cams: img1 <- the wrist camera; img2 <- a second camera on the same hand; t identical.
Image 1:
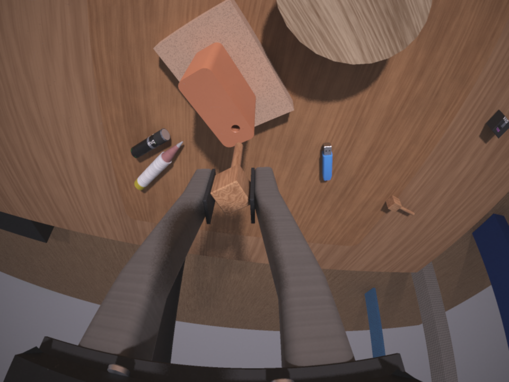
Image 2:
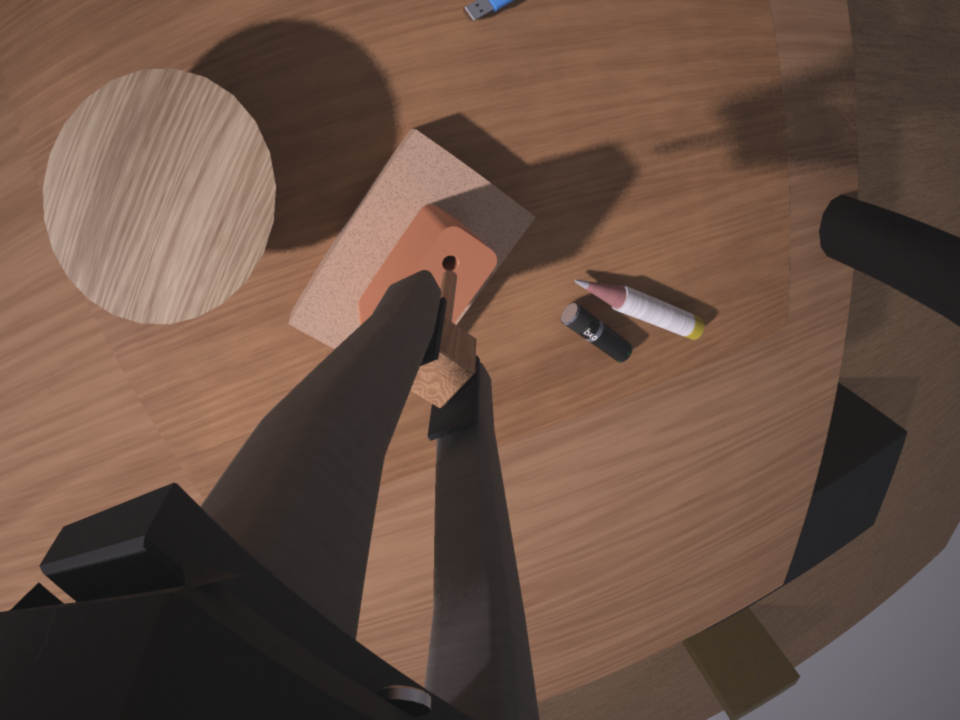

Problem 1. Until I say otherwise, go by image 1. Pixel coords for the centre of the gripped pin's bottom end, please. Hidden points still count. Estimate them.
(238, 146)
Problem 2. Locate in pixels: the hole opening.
(235, 128)
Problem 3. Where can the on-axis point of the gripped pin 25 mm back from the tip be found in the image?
(236, 164)
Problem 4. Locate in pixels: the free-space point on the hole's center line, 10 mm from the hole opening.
(234, 137)
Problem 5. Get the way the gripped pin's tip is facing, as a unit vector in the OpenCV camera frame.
[0.01, -0.54, 0.84]
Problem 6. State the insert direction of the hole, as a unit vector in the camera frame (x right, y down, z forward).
[0.03, -0.75, 0.66]
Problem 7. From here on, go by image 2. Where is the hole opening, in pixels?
(450, 263)
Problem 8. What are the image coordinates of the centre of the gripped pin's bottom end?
(449, 277)
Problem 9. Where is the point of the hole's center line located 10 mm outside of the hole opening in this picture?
(456, 270)
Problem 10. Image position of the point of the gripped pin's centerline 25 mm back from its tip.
(444, 311)
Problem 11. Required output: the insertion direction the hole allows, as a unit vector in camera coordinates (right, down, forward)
[-0.25, -0.44, 0.86]
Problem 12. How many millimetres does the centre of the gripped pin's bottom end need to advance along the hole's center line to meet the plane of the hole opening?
24.5 mm
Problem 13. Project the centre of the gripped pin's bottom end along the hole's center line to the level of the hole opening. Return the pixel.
(436, 258)
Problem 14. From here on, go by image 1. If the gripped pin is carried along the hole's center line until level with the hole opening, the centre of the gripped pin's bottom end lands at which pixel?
(241, 124)
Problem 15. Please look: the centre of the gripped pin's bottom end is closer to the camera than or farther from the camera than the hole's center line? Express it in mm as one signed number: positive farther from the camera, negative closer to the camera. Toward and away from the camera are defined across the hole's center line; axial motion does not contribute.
-4.4
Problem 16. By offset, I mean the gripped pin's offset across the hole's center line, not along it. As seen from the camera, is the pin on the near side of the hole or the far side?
near
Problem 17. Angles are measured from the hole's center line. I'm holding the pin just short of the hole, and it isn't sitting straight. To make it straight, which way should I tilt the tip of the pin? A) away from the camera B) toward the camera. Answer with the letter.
B
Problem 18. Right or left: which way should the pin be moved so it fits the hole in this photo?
left
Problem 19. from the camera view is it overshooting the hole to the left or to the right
to the right
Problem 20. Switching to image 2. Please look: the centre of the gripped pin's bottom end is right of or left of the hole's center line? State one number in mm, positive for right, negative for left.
-5.3
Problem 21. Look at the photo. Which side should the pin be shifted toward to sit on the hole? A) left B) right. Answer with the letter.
B
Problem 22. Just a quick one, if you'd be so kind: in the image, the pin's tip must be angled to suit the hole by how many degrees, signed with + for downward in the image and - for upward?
+6°
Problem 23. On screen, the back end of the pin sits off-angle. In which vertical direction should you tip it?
Up
